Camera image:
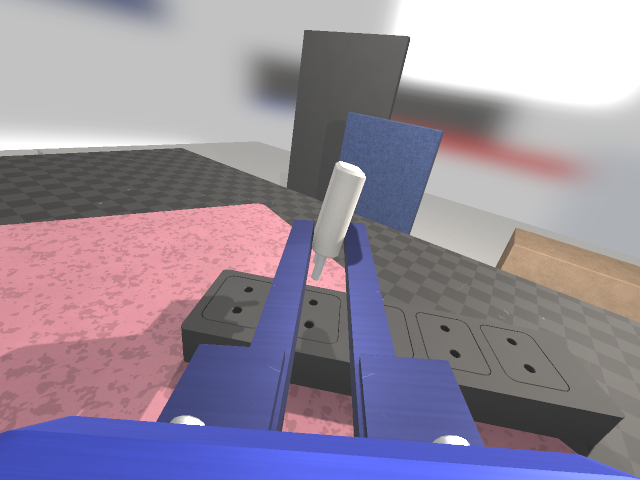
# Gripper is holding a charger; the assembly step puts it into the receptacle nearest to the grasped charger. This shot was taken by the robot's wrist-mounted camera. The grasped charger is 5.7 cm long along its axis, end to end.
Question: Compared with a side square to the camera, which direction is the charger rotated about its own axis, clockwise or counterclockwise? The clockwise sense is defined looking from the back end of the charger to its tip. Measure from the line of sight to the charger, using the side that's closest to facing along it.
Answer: Counterclockwise

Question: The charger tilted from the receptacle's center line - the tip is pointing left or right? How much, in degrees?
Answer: 8° left

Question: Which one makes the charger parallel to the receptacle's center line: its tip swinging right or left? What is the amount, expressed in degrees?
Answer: 8° right

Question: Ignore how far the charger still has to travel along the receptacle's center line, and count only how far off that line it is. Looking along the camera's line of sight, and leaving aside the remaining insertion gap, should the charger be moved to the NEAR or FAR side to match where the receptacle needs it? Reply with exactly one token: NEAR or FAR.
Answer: NEAR

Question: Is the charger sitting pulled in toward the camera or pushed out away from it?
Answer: Pushed out away from the camera, 4.2 mm.

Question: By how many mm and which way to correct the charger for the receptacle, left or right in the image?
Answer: 1.8 mm right

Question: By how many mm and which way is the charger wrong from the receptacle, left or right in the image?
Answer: 1.8 mm left

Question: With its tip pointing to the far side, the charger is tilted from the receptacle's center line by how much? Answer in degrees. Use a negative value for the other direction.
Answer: -7

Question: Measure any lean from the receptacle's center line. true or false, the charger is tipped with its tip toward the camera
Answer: true

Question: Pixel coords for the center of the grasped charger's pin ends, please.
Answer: (315, 270)

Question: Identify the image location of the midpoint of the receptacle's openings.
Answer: (311, 312)

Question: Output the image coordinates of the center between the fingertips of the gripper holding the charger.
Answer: (329, 229)

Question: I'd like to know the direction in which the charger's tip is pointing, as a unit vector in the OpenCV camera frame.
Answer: [-0.30, 0.89, 0.34]

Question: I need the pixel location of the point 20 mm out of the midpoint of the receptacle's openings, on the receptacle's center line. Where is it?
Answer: (316, 284)

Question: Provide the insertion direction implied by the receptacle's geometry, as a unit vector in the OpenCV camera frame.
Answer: [-0.16, 0.88, 0.44]

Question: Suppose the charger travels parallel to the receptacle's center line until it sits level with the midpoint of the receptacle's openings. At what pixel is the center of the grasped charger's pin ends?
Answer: (308, 307)
